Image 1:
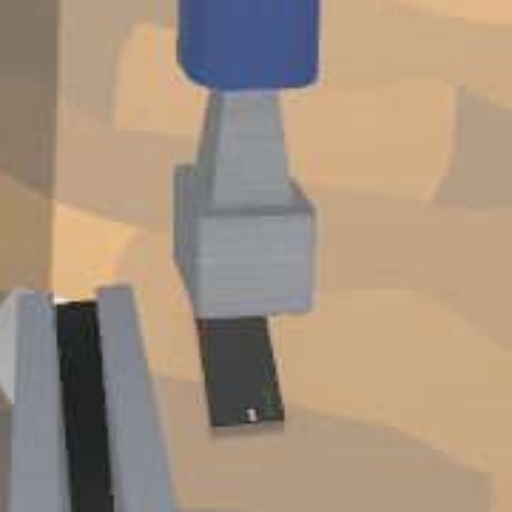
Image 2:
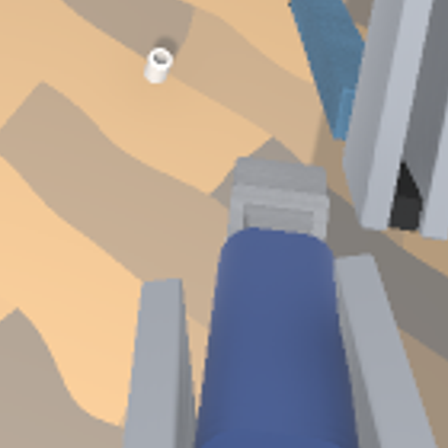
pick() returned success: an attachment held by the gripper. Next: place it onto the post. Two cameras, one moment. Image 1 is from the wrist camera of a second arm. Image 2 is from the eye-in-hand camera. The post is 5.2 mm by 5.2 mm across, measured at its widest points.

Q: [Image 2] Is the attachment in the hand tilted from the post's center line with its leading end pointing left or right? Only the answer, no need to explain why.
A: right
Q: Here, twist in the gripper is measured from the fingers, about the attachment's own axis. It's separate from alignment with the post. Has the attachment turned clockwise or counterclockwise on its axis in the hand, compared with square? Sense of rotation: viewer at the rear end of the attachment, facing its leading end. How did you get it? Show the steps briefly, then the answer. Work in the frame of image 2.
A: Across its leading end, its midline runs from (230, 200) to (321, 211)
Square in the fingers, that would run from (230, 210) to (321, 201)
So it's rolled about 13° clockwise
So: clockwise
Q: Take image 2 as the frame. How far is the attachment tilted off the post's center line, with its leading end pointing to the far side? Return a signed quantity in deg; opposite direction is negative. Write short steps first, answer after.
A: Leading end at (275, 206)
50 mm back along its center line: (274, 381)
If it were straight, that would be at (307, 408)
The difference has a component of 34.3 px to the near side
At about 9.06 px/mm, that's 34.3 / 9.06 = 3.8 mm
Its rear end leans asin(3.8 / 50) = 4° that way, so its leading end points to the far side
So: 4
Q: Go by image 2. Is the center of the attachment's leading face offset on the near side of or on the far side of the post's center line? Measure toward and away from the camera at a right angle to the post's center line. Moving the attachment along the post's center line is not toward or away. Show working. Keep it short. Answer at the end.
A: Image 2: leading end at (275, 206), post at (404, 213)
Image 1: leading end at (239, 283), post at (76, 313)
Let g be the gap along the axis, d the offset away from image 2's camera, and s the offset to the right in image 2
s ≈ -18.9 mm
In image 2 it looks -8.4 mm out along the axis: 0.44 g + 0.89 d + 0.11 s = -8.4
In image 1 it looks 1.7 mm out along the axis: 0.86 g + 0.45 d - 0.23 s = 1.7
Solving: g = 0.9 mm, d = -7.5 mm
So: near side
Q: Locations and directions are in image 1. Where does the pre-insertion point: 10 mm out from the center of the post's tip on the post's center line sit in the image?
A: (70, 233)
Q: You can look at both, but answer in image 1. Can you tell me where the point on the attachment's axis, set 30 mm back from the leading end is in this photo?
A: (245, 48)
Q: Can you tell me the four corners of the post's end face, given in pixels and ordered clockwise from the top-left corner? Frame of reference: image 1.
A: (54, 303), (96, 299), (99, 323), (55, 327)
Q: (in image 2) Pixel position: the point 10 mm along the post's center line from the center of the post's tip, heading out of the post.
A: (417, 243)
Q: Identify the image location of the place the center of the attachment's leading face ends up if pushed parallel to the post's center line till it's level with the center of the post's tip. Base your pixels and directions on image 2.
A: (275, 203)
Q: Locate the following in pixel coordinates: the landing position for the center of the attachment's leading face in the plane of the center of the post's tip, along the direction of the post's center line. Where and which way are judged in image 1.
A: (239, 290)
